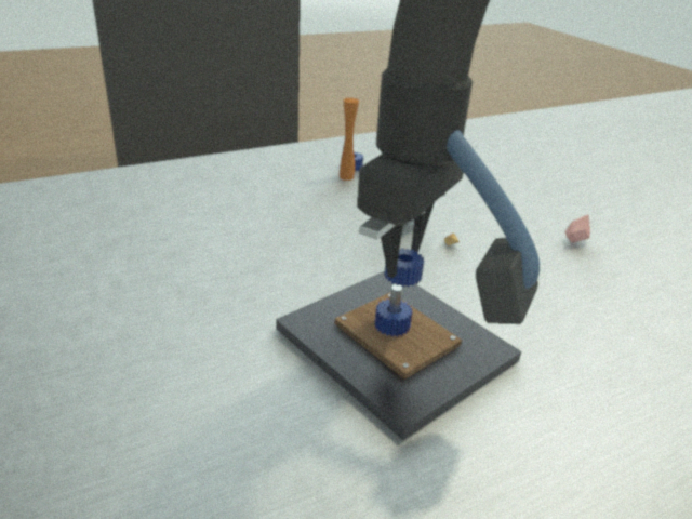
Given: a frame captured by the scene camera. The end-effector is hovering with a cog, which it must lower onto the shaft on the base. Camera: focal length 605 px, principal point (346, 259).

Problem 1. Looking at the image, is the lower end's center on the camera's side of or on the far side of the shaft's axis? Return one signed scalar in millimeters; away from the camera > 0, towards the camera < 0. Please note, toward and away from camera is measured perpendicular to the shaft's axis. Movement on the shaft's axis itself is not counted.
-2.4
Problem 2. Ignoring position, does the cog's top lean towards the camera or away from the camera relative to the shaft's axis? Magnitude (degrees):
0.0 deg
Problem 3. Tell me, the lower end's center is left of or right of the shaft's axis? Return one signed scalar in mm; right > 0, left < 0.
3.5
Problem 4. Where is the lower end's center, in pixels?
(402, 276)
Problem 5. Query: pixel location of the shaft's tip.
(396, 287)
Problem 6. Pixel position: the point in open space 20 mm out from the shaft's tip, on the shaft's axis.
(399, 266)
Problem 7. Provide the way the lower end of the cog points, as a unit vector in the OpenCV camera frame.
[-0.06, 0.85, 0.53]
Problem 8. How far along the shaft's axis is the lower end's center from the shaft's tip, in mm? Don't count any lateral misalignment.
12.9 mm
